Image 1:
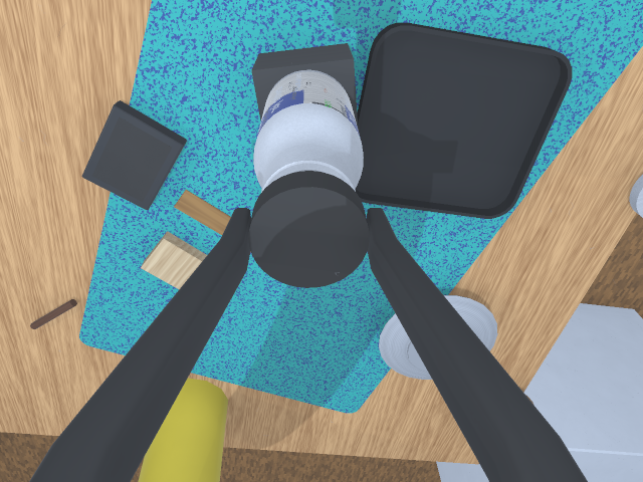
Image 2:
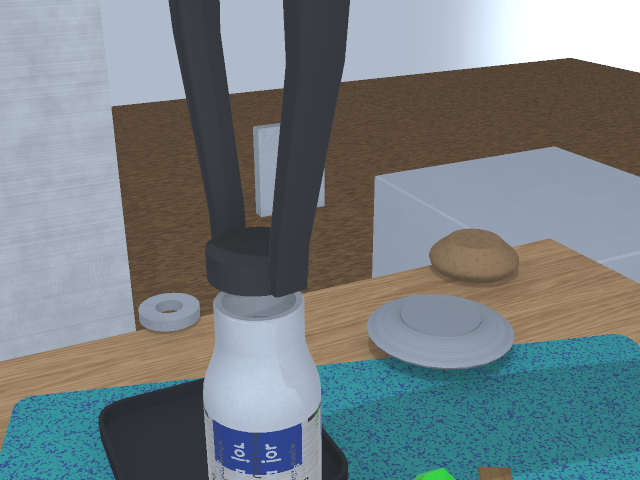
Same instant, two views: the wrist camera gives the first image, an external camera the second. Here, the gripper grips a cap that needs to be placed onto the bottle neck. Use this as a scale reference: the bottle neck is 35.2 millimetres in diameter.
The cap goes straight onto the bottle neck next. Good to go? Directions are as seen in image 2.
Yes. It's lined up and straight, so guide it straight on.
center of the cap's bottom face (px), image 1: [308, 222]
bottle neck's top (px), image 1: [308, 206]
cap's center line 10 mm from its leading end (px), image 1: [309, 238]
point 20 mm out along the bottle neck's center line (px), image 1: [308, 236]
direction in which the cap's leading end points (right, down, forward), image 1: [-0.03, -0.55, 0.83]
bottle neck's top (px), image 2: [258, 299]
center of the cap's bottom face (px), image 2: [257, 273]
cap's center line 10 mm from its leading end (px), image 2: [256, 249]
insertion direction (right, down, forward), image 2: [0.01, 0.92, 0.39]
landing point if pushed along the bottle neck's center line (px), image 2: [258, 299]
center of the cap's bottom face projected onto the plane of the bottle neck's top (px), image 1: [308, 206]
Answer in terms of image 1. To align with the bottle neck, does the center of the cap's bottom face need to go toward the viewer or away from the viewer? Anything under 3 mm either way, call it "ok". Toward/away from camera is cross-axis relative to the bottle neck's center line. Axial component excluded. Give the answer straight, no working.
ok
